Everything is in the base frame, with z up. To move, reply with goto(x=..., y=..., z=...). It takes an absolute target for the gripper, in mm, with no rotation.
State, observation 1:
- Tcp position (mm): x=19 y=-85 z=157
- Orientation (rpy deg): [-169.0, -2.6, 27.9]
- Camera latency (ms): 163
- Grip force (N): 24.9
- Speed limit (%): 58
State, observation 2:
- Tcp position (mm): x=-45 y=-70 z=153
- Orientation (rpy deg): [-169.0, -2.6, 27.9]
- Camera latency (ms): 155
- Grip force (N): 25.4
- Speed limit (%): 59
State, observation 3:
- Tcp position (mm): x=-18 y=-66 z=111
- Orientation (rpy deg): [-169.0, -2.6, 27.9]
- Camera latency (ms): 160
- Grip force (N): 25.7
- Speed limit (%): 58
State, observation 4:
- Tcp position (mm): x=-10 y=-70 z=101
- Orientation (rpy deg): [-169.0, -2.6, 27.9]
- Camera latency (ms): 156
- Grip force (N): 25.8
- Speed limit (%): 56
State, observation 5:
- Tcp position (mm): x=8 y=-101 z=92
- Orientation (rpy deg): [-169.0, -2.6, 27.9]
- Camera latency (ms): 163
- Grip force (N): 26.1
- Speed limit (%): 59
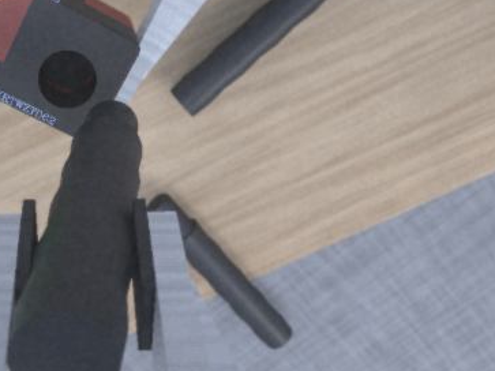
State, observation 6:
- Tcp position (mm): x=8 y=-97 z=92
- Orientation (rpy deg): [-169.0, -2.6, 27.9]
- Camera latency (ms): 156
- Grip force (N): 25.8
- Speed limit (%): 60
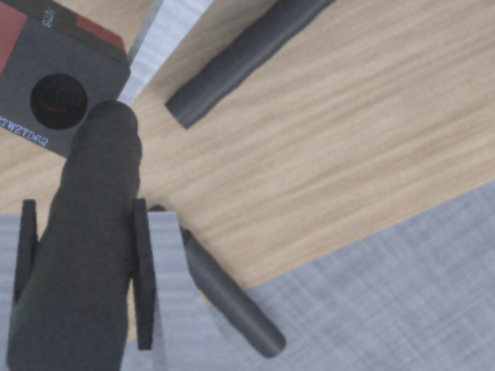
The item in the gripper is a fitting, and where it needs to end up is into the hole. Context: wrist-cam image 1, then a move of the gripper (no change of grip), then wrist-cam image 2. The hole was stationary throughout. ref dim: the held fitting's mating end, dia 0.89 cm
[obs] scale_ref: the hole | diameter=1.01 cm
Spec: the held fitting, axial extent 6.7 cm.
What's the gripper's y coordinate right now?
-97
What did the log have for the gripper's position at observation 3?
x=-18 y=-66 z=111
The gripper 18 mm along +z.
goto(x=8, y=-97, z=110)
